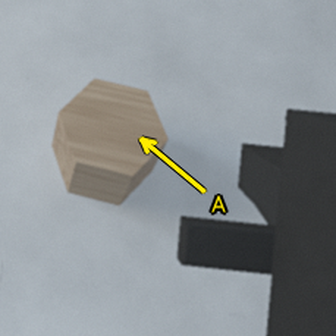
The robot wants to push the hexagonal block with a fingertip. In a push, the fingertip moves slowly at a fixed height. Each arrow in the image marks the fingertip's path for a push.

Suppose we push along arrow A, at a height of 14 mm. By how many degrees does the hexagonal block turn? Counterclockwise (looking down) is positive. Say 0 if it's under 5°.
26
